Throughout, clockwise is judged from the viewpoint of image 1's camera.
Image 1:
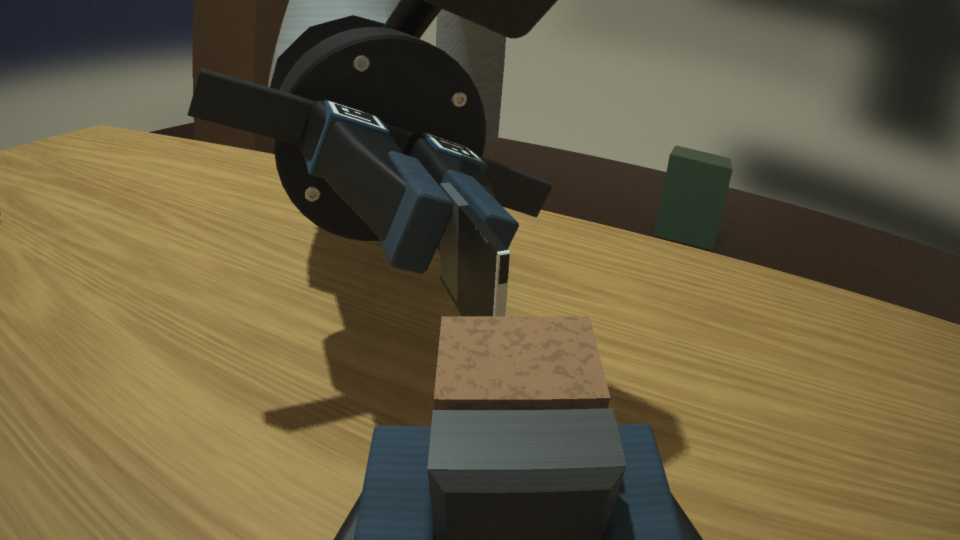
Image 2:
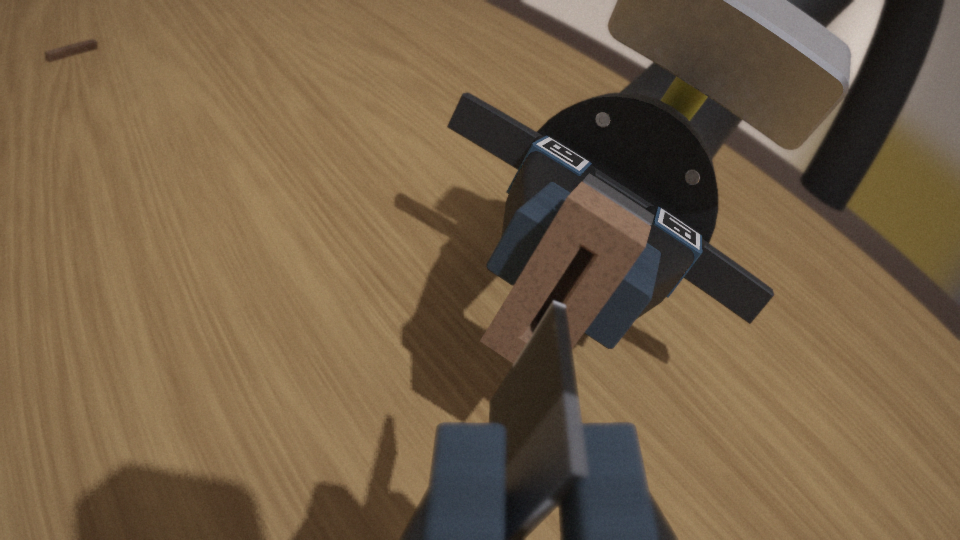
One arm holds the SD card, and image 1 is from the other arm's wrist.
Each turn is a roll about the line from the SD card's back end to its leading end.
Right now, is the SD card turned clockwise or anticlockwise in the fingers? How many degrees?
24° anticlockwise
